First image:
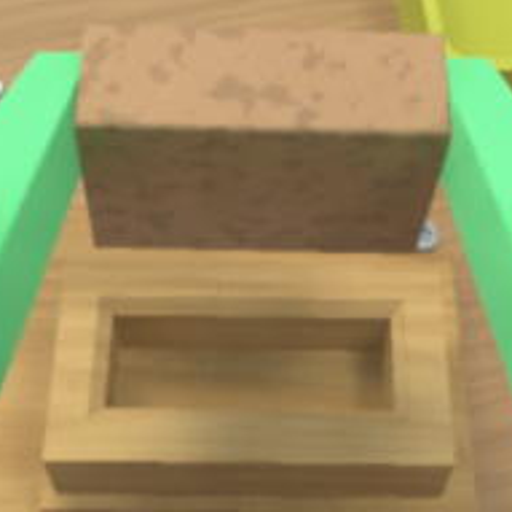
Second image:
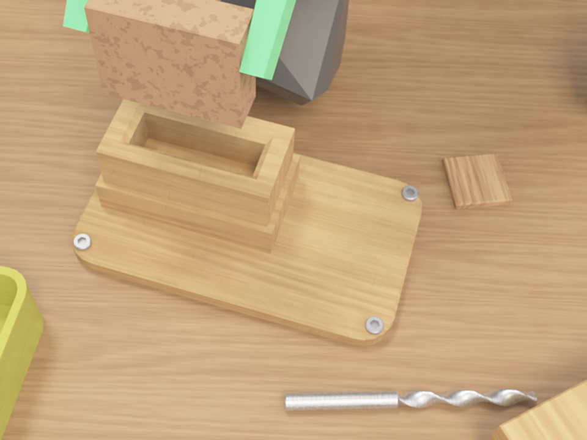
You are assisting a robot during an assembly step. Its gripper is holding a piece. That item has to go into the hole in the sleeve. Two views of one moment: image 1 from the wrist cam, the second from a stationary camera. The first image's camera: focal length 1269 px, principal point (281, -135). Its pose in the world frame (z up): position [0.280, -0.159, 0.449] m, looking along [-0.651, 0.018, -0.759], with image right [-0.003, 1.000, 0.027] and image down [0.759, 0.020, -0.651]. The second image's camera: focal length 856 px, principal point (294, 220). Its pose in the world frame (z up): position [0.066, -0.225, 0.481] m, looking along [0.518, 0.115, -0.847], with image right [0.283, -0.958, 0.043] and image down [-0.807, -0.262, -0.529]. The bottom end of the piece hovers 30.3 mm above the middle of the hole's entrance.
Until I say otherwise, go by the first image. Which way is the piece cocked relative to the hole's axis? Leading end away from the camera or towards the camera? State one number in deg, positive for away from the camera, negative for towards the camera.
+1
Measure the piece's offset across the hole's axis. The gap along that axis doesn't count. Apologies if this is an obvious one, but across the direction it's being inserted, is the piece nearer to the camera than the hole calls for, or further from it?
further
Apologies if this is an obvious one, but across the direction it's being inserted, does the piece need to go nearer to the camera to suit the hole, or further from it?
nearer
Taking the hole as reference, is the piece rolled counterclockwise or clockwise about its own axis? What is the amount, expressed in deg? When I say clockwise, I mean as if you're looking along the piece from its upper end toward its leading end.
0 degrees
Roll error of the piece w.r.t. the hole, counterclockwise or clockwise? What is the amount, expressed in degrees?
0 degrees
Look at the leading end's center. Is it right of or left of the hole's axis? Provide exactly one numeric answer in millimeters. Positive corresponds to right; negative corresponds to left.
0
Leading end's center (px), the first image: (256, 205)
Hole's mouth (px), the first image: (251, 356)
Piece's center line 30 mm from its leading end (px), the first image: (264, 87)
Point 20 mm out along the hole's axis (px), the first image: (252, 301)
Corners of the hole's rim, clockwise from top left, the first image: (111, 309), (392, 313), (397, 406), (103, 403)
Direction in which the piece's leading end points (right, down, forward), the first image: [-0.04, 0.63, 0.77]
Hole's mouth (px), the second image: (196, 139)
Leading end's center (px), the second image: (179, 95)
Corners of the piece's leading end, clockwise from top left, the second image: (121, 63), (255, 96), (241, 129), (103, 95)
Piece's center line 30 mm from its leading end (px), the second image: (170, 14)
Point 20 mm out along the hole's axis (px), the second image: (193, 98)
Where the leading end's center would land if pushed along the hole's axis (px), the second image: (186, 160)
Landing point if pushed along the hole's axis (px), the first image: (253, 298)
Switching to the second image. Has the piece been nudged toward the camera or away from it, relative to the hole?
Toward it
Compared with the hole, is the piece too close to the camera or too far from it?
Too close
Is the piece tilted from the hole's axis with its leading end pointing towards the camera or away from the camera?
Towards
